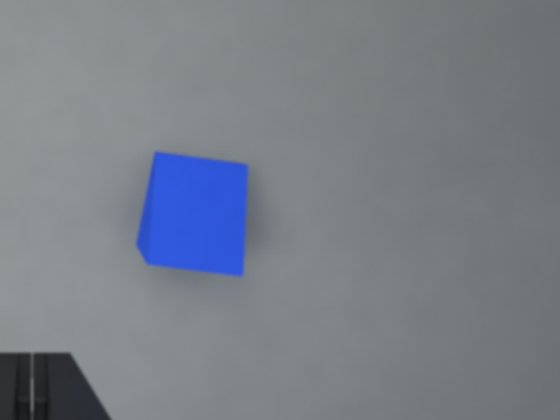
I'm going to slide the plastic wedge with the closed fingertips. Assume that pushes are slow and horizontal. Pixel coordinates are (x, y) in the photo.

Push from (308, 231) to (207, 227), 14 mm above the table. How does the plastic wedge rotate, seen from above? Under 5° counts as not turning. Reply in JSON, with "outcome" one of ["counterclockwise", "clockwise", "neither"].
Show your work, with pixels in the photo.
In the photo, it goes mostly left.
The center of mass is at (192, 222). Projected to the push's height, it's at (195, 226).
The push's line passes through the center of mass.
Pushing left, through the center of mass, slides it with almost no turn.
Answer: {"outcome": "neither"}
